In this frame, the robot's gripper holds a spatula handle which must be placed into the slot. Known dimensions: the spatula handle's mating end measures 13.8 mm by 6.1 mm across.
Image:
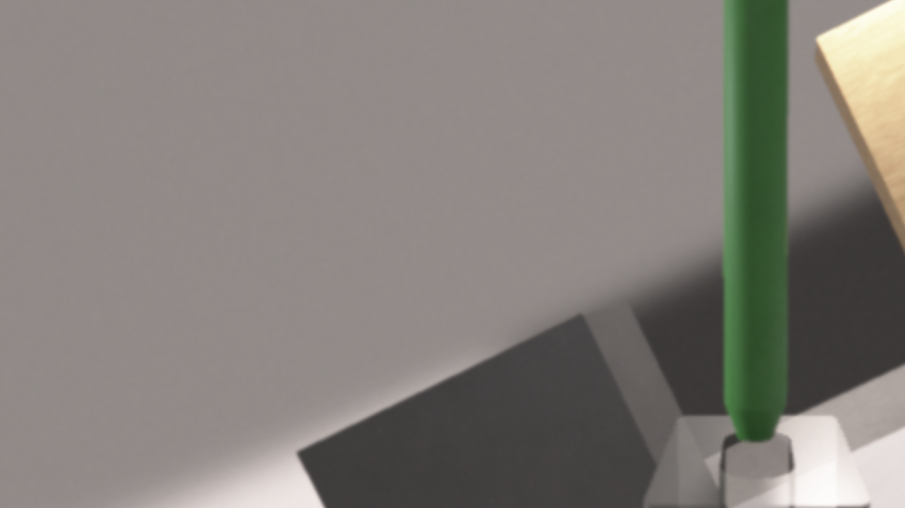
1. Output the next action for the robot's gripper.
Move the spatula handle 0.7 mm towards the camera. Then guide it straight in.
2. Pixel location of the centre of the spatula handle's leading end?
(755, 430)
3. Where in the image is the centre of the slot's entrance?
(757, 452)
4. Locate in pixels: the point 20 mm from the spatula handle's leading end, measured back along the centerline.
(756, 238)
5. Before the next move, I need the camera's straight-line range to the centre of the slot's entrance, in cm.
7.2 cm
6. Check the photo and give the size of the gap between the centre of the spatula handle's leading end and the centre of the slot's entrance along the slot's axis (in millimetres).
2.1
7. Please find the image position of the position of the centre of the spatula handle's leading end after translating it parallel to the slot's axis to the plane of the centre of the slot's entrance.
(755, 449)
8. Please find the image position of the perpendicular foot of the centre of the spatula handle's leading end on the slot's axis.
(757, 432)
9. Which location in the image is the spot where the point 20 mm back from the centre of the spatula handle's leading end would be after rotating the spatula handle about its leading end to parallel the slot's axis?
(755, 238)
